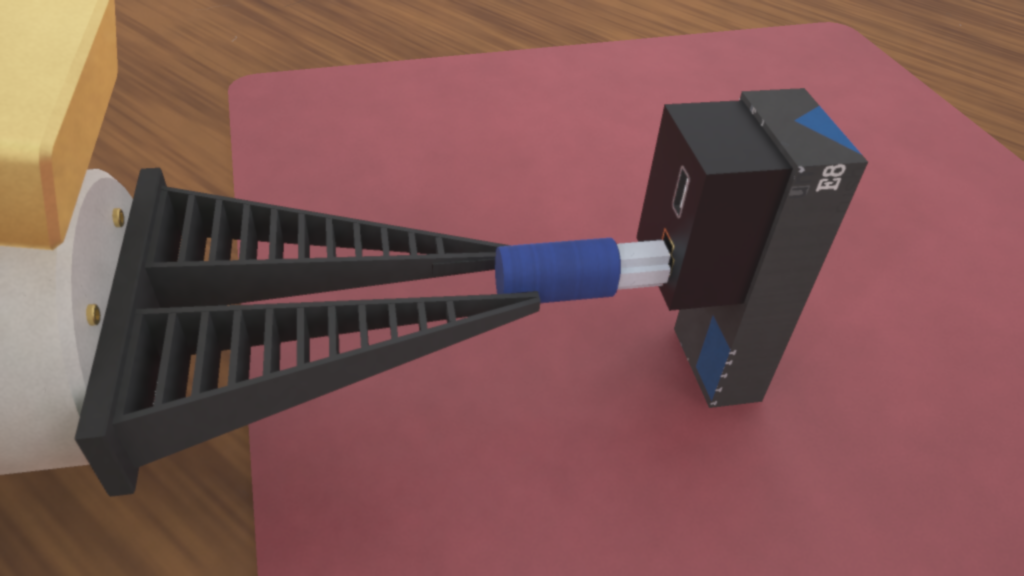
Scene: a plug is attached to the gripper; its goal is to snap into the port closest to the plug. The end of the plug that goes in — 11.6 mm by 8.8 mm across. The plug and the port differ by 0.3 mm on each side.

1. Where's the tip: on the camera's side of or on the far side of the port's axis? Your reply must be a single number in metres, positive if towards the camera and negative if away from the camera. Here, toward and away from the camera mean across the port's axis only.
-0.0002
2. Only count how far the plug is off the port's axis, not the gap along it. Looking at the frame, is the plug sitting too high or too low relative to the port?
Too low
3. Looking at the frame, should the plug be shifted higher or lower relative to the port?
Higher
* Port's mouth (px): (665, 254)
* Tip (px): (663, 263)
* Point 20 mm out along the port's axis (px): (597, 259)
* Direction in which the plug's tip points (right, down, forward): [0.98, -0.09, 0.17]
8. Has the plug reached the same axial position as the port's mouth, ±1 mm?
Yes
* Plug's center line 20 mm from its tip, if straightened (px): (596, 268)
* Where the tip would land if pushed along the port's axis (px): (665, 262)
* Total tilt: 0°
